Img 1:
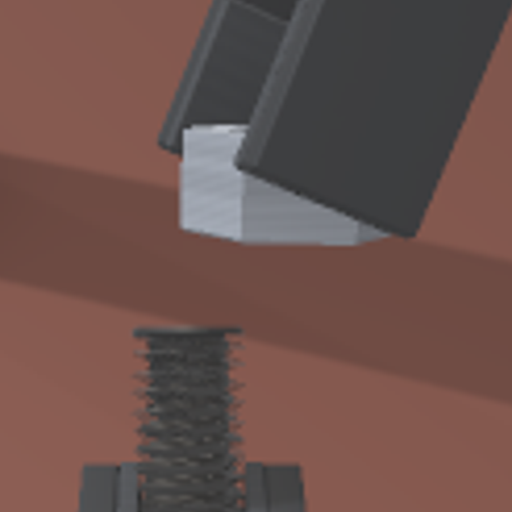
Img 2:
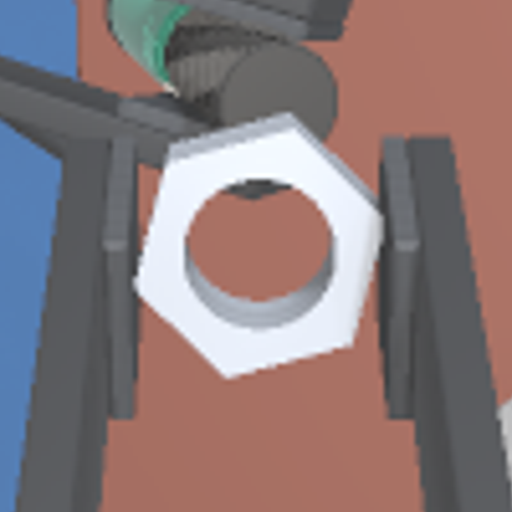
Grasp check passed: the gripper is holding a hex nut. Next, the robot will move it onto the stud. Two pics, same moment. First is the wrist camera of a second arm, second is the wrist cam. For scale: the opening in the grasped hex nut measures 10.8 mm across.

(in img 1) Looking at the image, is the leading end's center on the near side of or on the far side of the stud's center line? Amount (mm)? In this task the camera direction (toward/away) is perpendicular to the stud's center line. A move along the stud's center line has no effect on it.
near side, 0.4 mm
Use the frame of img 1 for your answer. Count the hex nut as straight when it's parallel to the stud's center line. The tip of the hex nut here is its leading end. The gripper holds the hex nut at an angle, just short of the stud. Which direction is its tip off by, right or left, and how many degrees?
Left, 2 degrees
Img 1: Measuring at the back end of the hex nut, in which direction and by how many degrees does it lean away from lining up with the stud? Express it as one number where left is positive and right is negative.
-2°
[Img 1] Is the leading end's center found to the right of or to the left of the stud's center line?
right
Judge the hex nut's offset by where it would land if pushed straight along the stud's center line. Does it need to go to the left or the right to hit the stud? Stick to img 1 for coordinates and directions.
left
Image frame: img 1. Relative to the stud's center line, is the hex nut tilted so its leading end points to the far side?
yes
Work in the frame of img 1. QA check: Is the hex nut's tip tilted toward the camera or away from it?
The tip is tilted 10° away from the camera.
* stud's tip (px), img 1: (187, 327)
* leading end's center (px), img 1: (290, 232)
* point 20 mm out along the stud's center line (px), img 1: (184, 90)
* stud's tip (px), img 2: (279, 104)
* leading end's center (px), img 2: (258, 230)
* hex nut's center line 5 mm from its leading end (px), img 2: (259, 244)
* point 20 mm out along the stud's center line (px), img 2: (336, 149)
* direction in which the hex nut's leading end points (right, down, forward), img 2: [0.00, -0.12, 0.99]
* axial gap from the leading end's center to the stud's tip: 7.9 mm
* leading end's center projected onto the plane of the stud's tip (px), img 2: (240, 208)
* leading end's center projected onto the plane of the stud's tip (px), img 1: (290, 325)
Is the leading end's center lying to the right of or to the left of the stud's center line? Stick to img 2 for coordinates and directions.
left
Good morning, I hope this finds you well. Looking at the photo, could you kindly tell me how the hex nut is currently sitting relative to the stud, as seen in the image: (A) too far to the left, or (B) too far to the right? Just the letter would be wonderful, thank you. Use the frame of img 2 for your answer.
A
